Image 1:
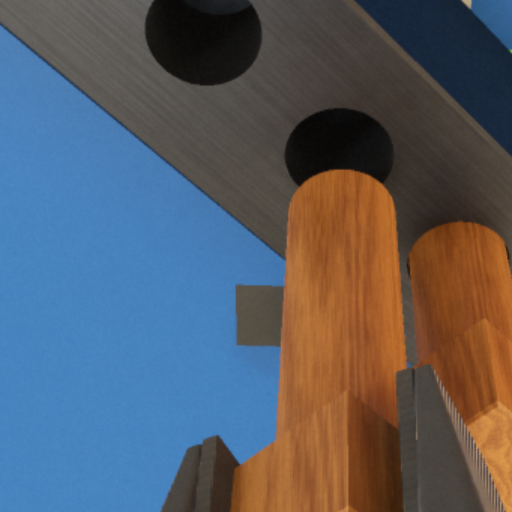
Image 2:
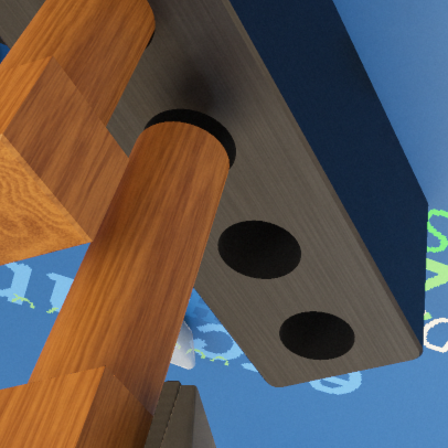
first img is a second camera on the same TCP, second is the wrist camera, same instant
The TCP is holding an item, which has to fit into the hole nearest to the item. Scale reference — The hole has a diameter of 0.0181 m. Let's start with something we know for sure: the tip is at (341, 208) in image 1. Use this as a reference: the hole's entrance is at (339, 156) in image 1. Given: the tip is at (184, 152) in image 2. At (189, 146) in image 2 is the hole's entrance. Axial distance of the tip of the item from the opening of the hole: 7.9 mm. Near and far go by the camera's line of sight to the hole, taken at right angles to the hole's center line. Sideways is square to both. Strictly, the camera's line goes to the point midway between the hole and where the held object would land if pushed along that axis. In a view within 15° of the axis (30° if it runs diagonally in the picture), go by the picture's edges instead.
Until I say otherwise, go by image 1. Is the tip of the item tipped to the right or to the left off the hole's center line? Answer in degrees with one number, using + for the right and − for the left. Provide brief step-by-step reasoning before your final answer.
Tip at (341, 208)
50 mm back along its center line: (343, 423)
If it were straight, that would be at (343, 423)
The difference has a component of 0.0 px to the left
At about 7.76 px/mm, that's 0.0 / 7.76 = 0.0 mm
Its rear end leans asin(0.0 / 50) = 0° that way
Final answer: 0
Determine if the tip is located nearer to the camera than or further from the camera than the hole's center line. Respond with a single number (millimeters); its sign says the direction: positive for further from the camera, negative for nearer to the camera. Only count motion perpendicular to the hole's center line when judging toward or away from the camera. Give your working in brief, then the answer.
Image 1: tip at (341, 208), hole at (339, 156)
Image 2: tip at (184, 152), hole at (189, 146)
Let g be the gap along the axis, d the offset away from image 1's camera, and s the offset to the right in image 1
s ≈ 0.3 mm
In image 1 it looks 8.4 mm out along the axis: 0.52 g + 0.86 d = 8.4
In image 2 it looks 1.4 mm out along the axis: 0.66 g - 0.75 d + 0.02 s = 1.4
Solving: g = 7.8 mm, d = 5.0 mm
Final answer: 5.0
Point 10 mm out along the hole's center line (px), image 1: (339, 189)
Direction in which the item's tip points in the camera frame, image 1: [0.00, -0.59, 0.81]
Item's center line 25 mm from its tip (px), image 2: (149, 247)
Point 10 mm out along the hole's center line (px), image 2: (177, 179)
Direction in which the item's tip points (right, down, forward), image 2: [0.00, -0.65, 0.76]
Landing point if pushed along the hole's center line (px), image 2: (194, 126)
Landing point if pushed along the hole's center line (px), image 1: (341, 182)
